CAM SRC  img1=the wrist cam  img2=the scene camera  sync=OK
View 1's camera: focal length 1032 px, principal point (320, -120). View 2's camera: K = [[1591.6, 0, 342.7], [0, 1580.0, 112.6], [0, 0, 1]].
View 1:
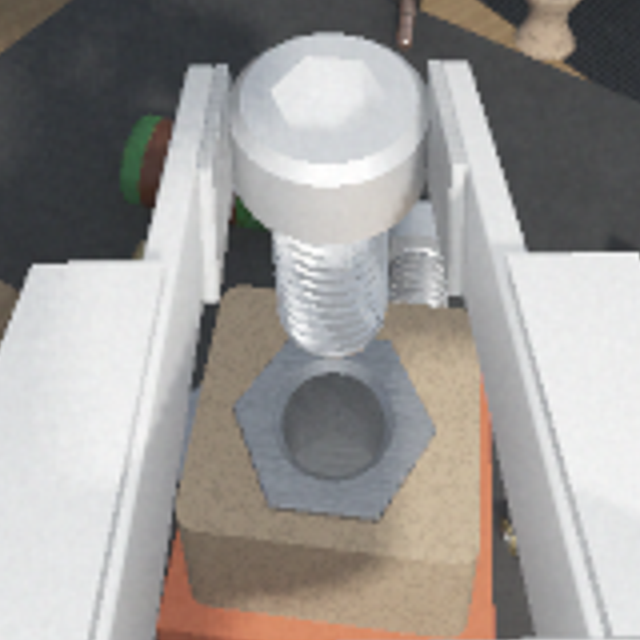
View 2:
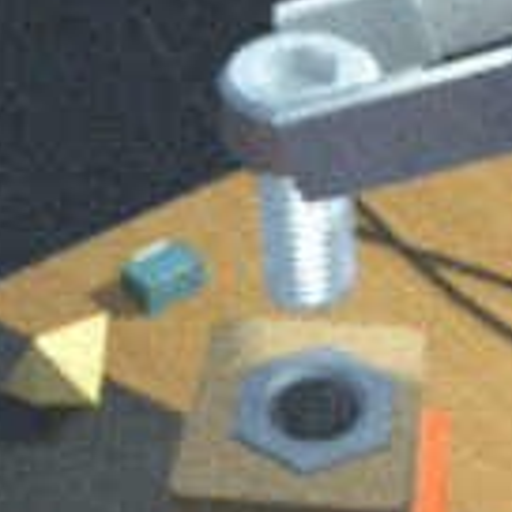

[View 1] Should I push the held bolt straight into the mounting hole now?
Yes. It's lined up and straight, so push it straight in.
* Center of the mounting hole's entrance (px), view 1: (333, 416)
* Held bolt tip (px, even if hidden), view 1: (332, 309)
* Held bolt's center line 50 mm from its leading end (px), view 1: (328, 118)
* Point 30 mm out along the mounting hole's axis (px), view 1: (332, 330)
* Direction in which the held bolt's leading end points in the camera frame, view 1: [0.02, 0.83, 0.56]
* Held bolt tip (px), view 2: (308, 282)
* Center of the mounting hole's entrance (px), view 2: (314, 402)
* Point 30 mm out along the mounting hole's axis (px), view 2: (310, 303)
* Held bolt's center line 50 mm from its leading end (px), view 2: (299, 91)
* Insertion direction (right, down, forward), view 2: [0.02, 0.82, 0.57]
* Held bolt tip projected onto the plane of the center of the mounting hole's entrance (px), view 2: (313, 402)
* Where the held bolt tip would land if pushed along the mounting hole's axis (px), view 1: (333, 415)
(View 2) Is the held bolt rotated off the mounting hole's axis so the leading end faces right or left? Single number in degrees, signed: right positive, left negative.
0.0
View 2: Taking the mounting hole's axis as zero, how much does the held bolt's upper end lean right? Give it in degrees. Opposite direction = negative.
0.0
